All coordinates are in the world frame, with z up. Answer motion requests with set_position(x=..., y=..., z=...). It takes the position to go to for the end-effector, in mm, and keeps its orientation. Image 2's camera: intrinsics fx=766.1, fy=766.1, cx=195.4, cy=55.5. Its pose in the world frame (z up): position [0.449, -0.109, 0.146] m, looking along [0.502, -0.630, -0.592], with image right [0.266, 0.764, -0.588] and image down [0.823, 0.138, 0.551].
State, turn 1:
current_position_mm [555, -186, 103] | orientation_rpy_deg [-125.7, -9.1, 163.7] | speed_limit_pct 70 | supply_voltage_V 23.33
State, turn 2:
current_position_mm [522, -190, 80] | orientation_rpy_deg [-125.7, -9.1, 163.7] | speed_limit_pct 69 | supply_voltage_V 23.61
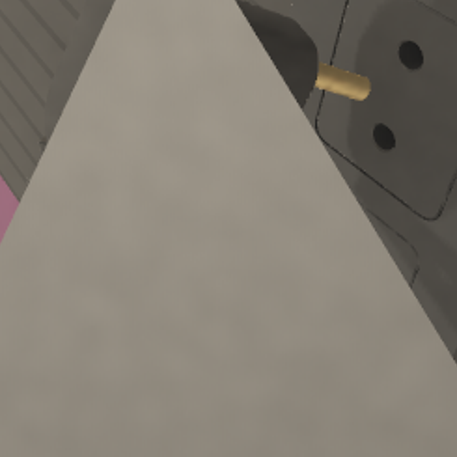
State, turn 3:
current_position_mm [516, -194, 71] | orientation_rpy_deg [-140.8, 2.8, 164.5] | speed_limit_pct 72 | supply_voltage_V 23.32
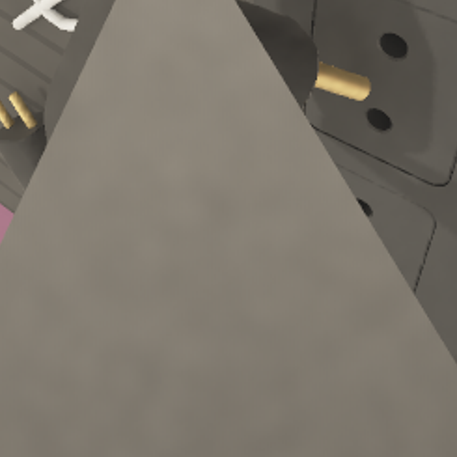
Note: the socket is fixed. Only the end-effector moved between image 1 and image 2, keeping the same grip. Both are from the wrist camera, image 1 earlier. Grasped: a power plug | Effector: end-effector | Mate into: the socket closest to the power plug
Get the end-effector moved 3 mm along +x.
set_position(x=519, y=-194, z=71)
